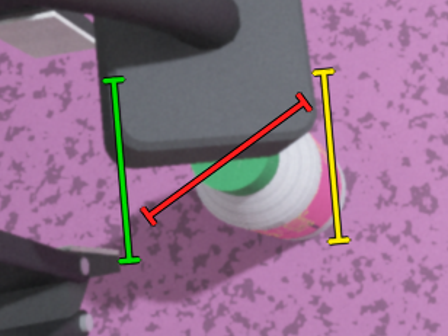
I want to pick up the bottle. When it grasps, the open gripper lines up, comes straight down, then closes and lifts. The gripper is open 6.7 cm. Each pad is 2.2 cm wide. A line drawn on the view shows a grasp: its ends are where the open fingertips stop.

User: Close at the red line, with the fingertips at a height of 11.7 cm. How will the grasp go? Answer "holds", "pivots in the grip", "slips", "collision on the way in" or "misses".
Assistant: holds
